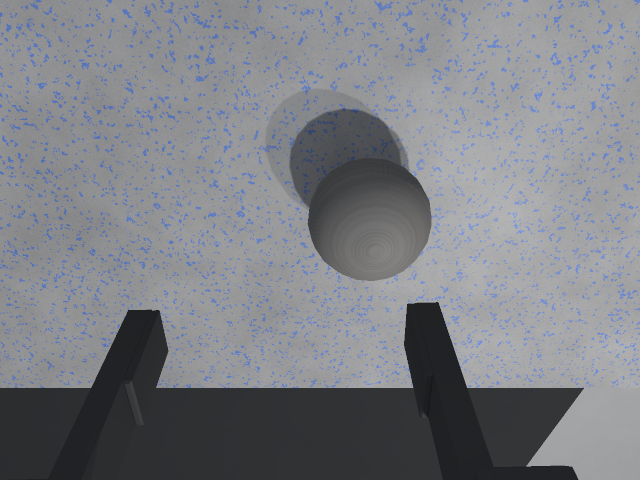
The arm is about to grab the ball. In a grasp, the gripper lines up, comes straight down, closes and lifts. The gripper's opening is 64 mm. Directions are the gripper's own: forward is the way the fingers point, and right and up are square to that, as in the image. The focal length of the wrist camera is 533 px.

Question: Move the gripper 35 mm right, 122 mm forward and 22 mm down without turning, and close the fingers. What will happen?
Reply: It's held firmly, and lifts cleanly.

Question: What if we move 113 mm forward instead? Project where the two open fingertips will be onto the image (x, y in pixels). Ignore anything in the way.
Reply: [225, 165] and [368, 161]

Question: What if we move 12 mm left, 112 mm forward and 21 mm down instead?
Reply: [203, 208] and [340, 205]

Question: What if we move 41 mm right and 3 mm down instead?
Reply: [319, 334] and [557, 328]

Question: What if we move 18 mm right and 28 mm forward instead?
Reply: [244, 269] and [449, 264]

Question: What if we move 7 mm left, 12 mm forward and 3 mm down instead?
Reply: [153, 310] and [375, 304]
